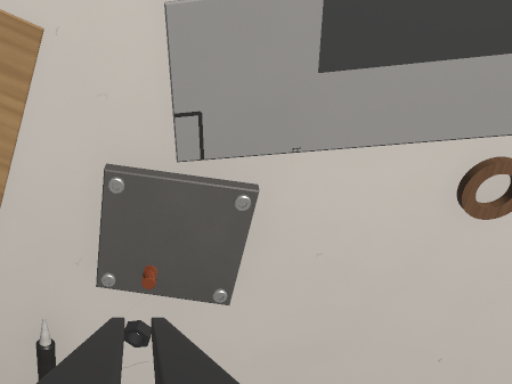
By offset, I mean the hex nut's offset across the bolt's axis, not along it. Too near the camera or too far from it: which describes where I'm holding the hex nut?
Too far from it.
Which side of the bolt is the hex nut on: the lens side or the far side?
the far side
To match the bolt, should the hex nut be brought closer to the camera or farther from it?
Closer
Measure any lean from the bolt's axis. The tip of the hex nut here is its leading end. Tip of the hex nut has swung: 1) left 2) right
2
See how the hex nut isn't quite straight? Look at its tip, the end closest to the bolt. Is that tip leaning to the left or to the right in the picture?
Right
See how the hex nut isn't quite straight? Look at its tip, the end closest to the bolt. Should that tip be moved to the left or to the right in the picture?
Left
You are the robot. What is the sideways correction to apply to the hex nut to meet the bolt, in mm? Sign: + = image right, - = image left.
+0.9 mm
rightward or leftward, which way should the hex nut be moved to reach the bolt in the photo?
rightward
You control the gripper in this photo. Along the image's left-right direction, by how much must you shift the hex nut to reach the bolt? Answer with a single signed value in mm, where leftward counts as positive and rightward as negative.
-0.9 mm
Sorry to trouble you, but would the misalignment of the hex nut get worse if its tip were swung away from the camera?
No
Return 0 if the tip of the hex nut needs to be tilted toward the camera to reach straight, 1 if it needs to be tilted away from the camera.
1
